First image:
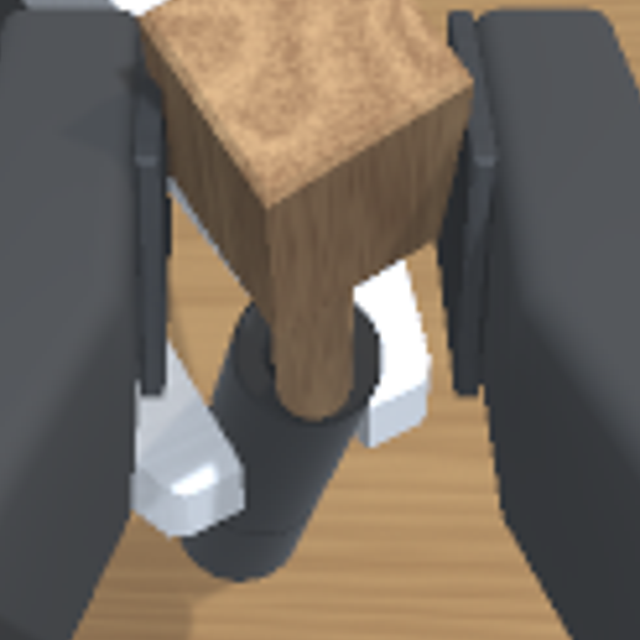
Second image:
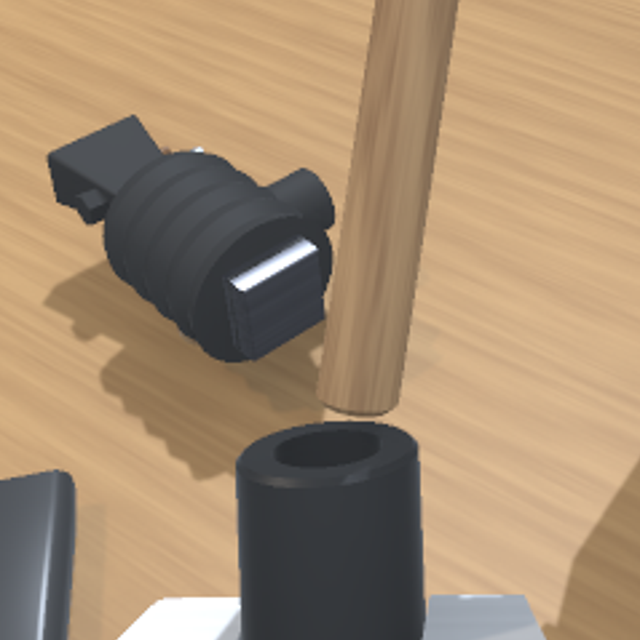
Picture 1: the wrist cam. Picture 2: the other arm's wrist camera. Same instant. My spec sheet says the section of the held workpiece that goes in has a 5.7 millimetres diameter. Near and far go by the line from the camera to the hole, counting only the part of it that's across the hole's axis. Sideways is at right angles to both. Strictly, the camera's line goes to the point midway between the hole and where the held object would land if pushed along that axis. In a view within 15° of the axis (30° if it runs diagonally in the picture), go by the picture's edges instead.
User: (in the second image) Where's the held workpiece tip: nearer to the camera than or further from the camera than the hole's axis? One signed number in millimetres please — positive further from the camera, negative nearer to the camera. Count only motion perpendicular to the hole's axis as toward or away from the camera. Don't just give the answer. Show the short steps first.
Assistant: The second image: tip at x=356, y=405, hole at x=327, y=448
The first image: tip at x=313, y=384, hole at x=308, y=351
Let g be the gap along the axis, d the offset away from the second image's camera, and s the offset to the right in the second image
s ≈ 2.0 mm
In the second image it looks 2.6 mm out along the axis: 0.95 g + 0.31 d = 2.6
In the first image it looks 1.3 mm across the axis (right is positive): 0.86 d - 0.51 s = 1.3
Solving: g = 1.9 mm, d = 2.7 mm
Answer: 2.7

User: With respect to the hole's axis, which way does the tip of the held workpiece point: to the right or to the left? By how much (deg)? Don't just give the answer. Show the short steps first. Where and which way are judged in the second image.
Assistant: Tip at x=356, y=405
20 mm back along its center line: x=399, y=117
If it were straight, that would be at x=345, y=114
The difference has a component of 54.1 px to the right
At about 14.68 px/mm, that's 54.1 / 14.68 = 3.7 mm
Its tail end leans asin(3.7 / 20) = 11° that way, so its tip points to the left
Answer: Left, 11°
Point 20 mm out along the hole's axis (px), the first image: x=351, y=247
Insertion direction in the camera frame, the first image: [-0.12, 0.42, 0.90]
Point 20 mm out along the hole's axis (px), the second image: x=316, y=147
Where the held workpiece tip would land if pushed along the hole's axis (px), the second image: x=357, y=432
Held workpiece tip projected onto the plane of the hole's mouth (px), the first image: x=310, y=392

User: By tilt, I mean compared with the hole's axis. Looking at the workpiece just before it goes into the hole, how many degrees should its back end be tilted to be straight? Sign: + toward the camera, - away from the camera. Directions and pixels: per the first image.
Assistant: -9°

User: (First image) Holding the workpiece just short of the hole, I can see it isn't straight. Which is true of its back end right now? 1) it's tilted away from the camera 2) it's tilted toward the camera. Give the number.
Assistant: 2
